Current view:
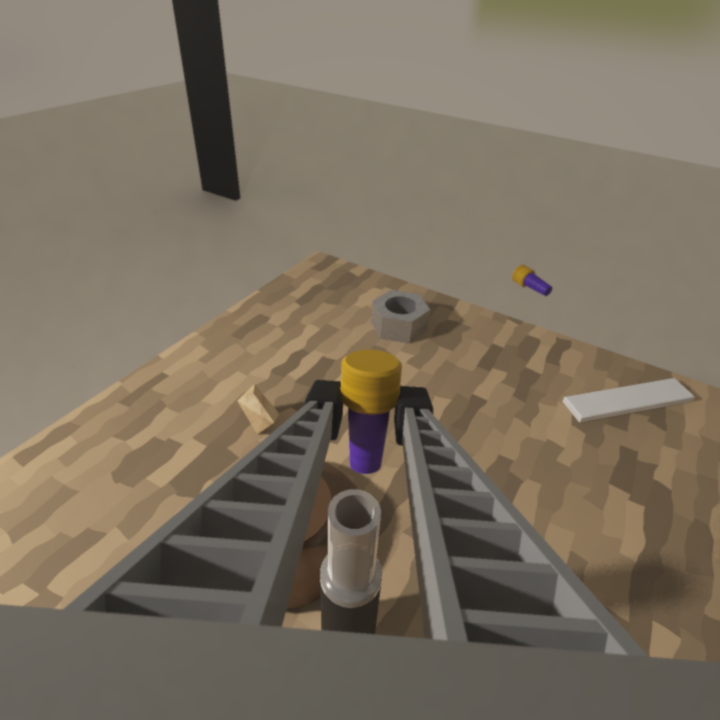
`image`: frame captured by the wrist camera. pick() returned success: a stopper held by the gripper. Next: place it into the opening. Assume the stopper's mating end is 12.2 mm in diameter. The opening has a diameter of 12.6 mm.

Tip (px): [365, 464]
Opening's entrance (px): [354, 511]
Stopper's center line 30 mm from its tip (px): [371, 377]
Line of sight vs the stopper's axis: 53.7°
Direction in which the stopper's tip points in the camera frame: [-0.05, 0.91, 0.40]
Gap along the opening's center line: 1.74 cm
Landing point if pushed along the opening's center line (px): [363, 498]
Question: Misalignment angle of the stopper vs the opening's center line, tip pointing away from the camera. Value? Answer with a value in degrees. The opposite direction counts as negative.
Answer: -14.9
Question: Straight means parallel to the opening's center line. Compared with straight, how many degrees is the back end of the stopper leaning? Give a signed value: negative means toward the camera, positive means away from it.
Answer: +14.9°
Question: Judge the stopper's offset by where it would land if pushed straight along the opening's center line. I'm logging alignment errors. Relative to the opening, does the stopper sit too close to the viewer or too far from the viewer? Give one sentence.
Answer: It sits too far from the viewer.
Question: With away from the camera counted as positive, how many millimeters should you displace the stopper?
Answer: -5.3 mm
